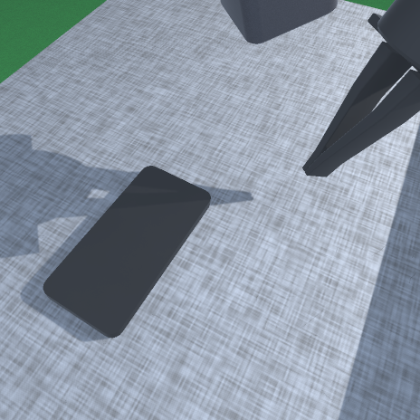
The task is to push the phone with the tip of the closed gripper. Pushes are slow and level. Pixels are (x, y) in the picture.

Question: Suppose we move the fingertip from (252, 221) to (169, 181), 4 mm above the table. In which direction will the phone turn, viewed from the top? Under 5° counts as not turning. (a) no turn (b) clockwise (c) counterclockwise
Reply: c
